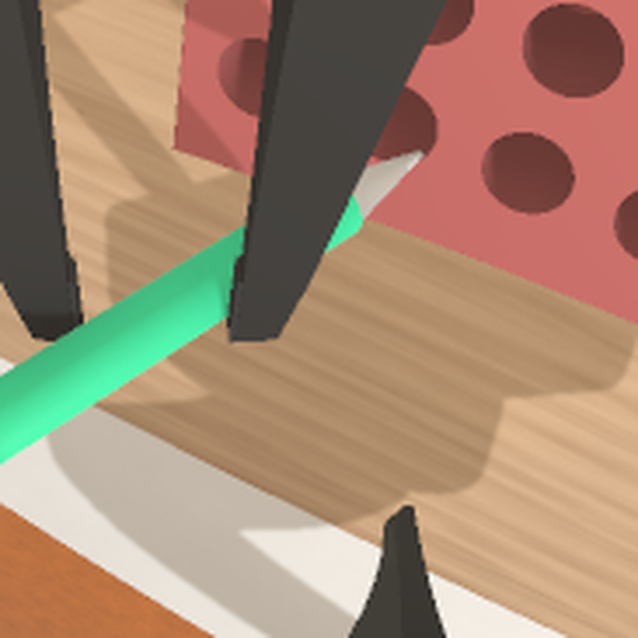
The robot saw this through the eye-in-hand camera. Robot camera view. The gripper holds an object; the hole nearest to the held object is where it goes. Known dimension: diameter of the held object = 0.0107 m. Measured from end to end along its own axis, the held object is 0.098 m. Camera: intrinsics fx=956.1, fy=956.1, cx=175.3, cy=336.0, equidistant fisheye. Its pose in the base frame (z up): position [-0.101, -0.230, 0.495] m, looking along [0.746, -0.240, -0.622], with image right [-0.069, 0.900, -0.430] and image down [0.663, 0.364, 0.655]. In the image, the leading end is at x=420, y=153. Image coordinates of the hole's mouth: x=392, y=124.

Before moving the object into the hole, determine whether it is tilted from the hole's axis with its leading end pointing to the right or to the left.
Right
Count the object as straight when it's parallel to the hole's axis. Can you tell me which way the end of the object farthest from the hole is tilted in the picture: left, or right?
Left
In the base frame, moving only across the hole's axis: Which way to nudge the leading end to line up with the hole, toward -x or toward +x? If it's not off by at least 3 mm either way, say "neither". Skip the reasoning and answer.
neither
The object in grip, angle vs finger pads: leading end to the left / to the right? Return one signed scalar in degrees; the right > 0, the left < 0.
+54
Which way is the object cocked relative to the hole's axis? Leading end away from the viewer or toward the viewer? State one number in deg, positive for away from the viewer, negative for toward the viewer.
-15
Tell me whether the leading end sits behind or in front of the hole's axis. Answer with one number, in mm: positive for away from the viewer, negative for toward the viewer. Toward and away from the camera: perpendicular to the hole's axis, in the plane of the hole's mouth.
-3.3
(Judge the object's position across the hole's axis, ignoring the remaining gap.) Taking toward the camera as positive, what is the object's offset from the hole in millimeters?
3.3 mm
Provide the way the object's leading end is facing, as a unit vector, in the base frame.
[-0.17, 0.46, -0.87]
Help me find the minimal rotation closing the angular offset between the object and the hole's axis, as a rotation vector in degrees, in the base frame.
[-27, -10, 0]
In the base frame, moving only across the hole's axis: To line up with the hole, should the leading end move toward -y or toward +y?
-y
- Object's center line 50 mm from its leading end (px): x=192, y=297
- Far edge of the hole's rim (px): x=375, y=158
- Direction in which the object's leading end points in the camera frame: [0.80, -0.52, 0.31]
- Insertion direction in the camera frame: [0.43, -0.65, 0.62]
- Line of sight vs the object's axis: 54°
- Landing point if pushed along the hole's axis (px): x=432, y=128
